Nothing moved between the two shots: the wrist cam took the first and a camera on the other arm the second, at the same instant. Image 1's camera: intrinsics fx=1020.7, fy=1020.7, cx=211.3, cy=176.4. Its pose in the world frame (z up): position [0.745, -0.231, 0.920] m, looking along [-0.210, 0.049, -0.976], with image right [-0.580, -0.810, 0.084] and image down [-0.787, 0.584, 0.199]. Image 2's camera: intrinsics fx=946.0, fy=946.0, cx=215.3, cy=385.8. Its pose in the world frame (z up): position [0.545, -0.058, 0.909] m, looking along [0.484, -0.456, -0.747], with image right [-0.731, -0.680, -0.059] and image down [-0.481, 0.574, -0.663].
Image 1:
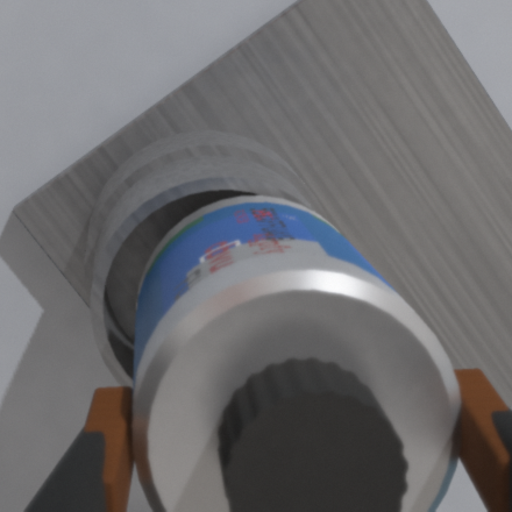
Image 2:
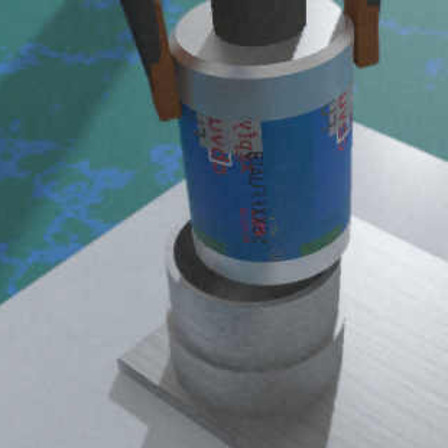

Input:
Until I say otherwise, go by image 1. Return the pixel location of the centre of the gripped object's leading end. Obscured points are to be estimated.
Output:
(251, 307)
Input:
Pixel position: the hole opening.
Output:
(222, 305)
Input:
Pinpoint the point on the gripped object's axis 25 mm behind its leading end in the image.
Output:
(267, 348)
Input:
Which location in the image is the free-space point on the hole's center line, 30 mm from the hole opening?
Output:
(239, 365)
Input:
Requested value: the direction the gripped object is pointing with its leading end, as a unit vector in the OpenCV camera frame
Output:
[-0.06, -0.15, 0.99]
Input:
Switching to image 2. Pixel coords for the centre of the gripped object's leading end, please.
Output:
(272, 240)
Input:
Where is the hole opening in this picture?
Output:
(252, 246)
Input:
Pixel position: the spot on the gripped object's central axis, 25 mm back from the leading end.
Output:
(267, 162)
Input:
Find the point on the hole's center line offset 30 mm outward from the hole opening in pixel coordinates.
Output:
(249, 156)
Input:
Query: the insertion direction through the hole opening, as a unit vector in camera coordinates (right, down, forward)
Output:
[0.06, 0.66, 0.75]
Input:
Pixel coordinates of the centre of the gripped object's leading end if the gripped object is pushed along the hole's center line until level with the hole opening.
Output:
(272, 243)
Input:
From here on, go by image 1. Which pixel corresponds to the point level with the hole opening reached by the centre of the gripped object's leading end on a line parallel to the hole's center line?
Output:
(250, 305)
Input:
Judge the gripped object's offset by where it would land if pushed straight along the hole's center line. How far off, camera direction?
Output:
1.8 mm too far from the camera.
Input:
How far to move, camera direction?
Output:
1.8 mm toward the camera.
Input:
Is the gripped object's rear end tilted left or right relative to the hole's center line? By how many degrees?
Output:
0°
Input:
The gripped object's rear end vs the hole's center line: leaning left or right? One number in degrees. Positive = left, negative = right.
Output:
0
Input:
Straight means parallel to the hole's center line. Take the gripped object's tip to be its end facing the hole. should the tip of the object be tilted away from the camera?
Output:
no
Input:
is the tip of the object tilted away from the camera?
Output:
yes
